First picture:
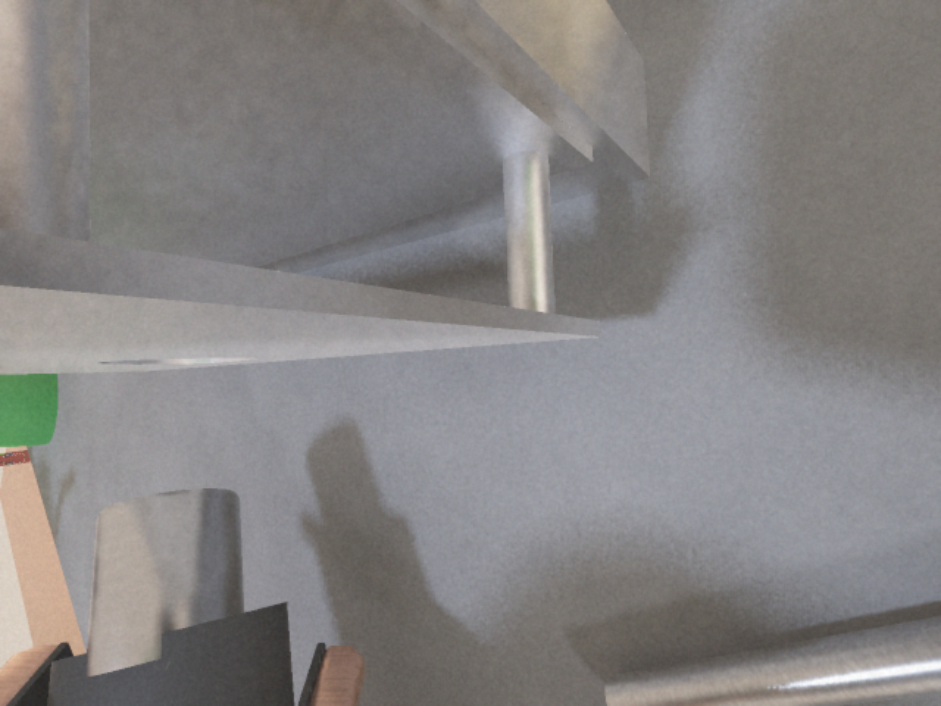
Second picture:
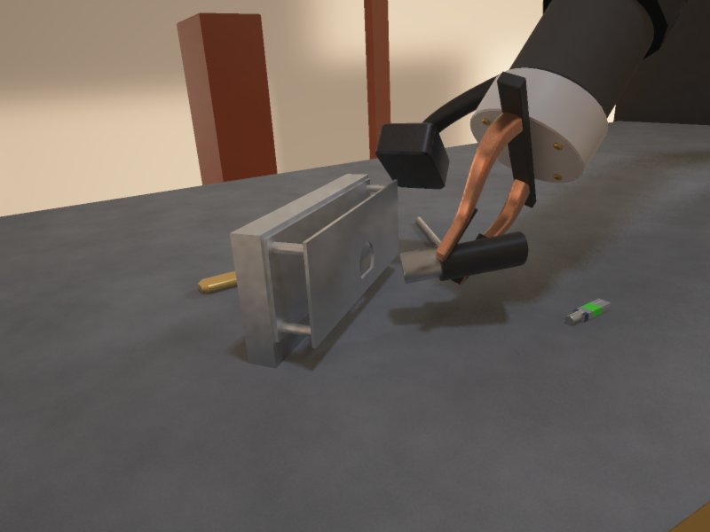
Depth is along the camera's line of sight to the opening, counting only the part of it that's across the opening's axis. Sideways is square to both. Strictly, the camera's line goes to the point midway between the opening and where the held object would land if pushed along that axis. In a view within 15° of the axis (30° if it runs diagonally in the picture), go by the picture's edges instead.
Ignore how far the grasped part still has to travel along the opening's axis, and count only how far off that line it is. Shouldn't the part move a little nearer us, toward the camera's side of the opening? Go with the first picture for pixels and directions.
Yes

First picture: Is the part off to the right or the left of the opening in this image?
The left

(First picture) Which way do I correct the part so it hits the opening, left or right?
right

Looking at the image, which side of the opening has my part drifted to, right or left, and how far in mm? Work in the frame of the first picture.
Left, 3 mm

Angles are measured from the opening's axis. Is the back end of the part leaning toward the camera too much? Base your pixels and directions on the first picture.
Yes

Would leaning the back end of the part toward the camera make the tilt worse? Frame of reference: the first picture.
Yes

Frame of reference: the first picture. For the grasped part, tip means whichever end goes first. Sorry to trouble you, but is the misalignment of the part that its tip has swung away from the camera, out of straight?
Yes
